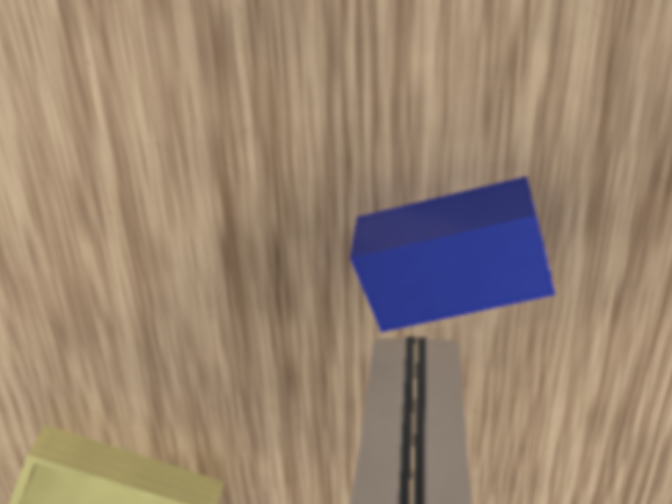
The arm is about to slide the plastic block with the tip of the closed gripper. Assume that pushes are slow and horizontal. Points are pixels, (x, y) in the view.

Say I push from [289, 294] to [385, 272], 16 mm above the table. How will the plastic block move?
It slides along with almost no turn.
